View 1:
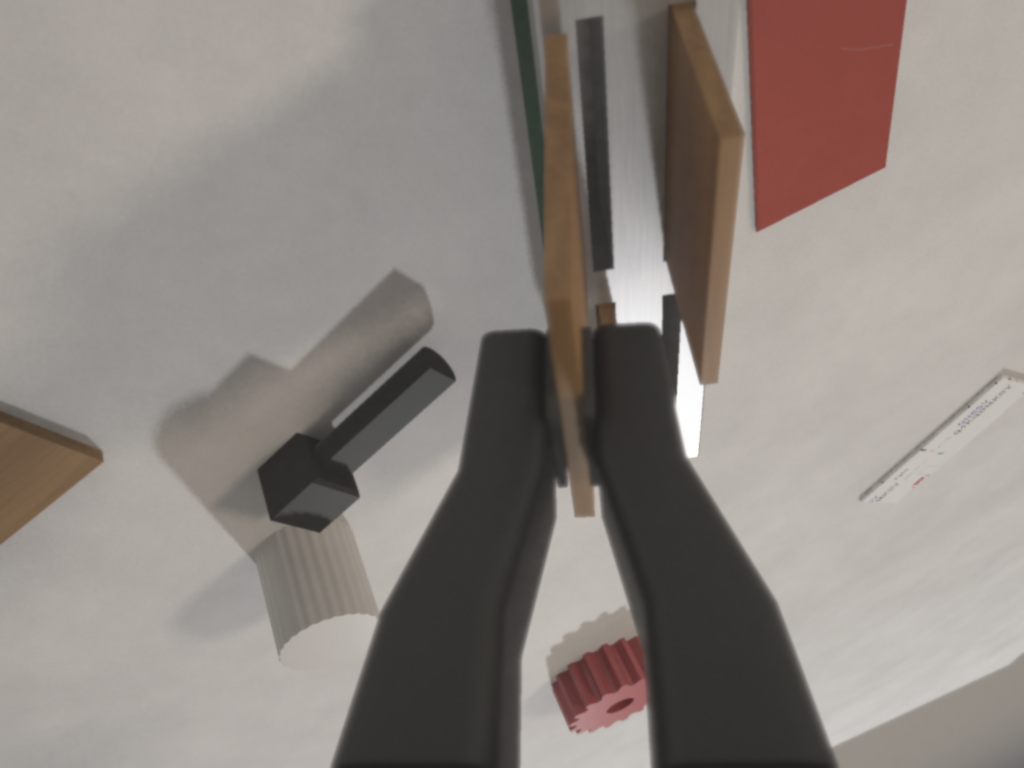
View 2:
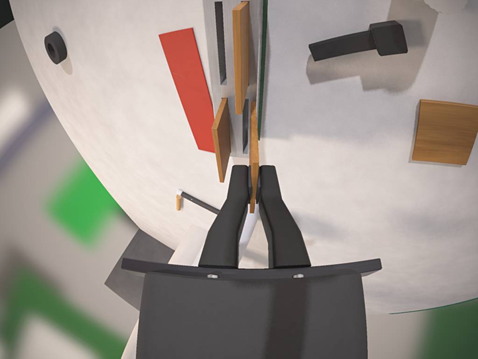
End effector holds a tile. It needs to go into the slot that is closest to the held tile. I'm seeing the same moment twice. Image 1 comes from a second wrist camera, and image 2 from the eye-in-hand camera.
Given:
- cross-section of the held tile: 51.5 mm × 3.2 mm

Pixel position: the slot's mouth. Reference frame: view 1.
[597, 162]
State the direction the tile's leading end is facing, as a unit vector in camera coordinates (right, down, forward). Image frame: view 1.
[0.02, -0.81, 0.59]
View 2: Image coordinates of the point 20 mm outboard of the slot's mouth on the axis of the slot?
[241, 149]
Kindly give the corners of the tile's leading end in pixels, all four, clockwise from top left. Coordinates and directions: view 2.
[250, 101], [255, 101], [253, 156], [249, 156]
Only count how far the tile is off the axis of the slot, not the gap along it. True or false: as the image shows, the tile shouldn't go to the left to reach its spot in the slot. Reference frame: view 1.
True
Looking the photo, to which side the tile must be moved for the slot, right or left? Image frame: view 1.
Right
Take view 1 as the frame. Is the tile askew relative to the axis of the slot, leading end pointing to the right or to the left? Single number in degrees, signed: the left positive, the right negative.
-6
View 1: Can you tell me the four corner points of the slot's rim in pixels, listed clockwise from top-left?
[575, 19], [603, 15], [614, 269], [593, 272]
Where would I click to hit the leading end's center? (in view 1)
[568, 173]
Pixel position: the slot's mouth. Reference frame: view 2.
[245, 129]
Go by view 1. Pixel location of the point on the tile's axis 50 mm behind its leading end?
[573, 420]
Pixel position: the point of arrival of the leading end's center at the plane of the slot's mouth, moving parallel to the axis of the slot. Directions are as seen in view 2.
[252, 130]
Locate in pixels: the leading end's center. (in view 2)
[252, 131]
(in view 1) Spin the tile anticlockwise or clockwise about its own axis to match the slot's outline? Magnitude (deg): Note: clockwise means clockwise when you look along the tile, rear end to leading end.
0 degrees
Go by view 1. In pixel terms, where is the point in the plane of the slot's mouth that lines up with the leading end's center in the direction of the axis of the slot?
[567, 166]
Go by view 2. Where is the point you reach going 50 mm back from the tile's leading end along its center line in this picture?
[253, 190]
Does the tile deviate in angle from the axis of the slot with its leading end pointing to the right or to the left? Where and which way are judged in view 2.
left
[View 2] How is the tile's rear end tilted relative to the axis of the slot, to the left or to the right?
right
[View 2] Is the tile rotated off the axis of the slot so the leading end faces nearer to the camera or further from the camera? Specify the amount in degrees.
further, 1 degree
